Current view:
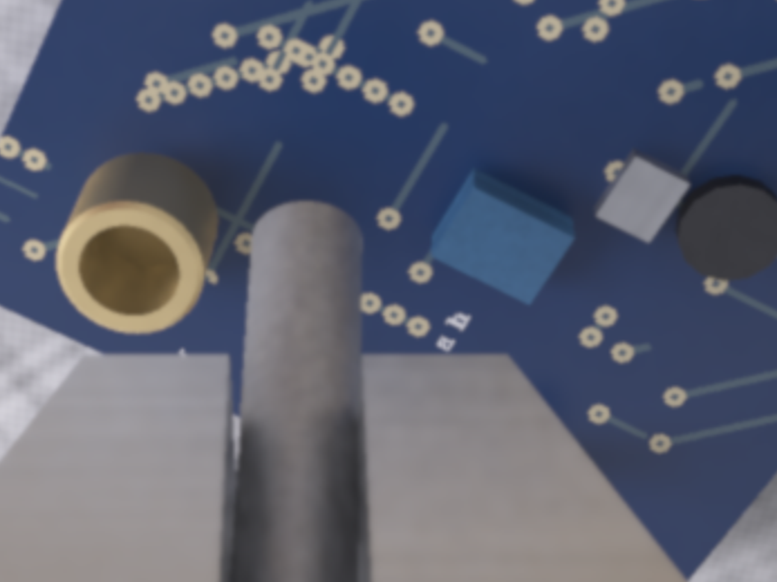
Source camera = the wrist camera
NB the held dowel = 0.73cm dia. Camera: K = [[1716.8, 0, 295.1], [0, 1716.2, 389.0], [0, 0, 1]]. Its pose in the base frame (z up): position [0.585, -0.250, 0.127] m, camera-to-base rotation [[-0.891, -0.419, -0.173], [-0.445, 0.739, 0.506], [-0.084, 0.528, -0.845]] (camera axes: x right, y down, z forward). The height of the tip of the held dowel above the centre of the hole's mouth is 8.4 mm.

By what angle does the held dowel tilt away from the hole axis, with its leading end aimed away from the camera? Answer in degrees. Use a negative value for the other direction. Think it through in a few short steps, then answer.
Leading end at (307, 240)
20 mm back along its center line: (297, 489)
If it were straight, that would be at (279, 403)
The difference has a component of 89.6 px further from the camera
At about 14.51 px/mm, that's 89.6 / 14.51 = 6.2 mm
Its rear end leans asin(6.2 / 20) = 18° that way, so its leading end points nearer to the camera
Final answer: -18

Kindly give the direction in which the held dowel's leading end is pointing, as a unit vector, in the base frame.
[0.19, -0.28, -0.94]

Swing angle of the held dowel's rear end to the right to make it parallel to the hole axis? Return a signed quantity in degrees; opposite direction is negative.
-7

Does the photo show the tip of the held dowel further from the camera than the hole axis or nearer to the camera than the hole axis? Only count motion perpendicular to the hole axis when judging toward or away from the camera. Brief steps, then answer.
Leading end at (307, 240), hole at (129, 271)
Gap along the axis ≈ 8.4 mm
Pushed straight in, it lands at (316, 185)
Its miss has a component of 132.0 px nearer to the camera
Scale that way ≈ 12.46 px/mm
Offset = 132.0 / 12.46 = 10.6 mm
Final answer: nearer

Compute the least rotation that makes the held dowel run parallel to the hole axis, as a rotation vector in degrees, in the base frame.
[16, 11, 0]

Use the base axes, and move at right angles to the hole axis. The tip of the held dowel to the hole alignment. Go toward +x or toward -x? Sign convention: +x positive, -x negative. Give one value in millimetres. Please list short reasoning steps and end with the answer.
Move to the right ≈ -11.3 mm, along [-0.98, -0.20, 0.00]
Move further from the camera ≈ 10.6 mm, along [-0.20, 0.98, 0.00]
x: -11.3 × -0.98 + 10.6 × -0.2 = 9.0 mm
Final answer: 9.0

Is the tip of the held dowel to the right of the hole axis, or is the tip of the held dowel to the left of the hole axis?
right

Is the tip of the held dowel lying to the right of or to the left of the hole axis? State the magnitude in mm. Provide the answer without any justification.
11.3 mm right
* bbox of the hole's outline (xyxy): [78, 225, 179, 315]
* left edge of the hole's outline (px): (79, 257)
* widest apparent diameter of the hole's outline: 103 px
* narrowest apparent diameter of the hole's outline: 88 px
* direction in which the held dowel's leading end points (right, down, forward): [0.03, -0.78, 0.62]
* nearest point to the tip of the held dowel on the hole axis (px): (108, 328)
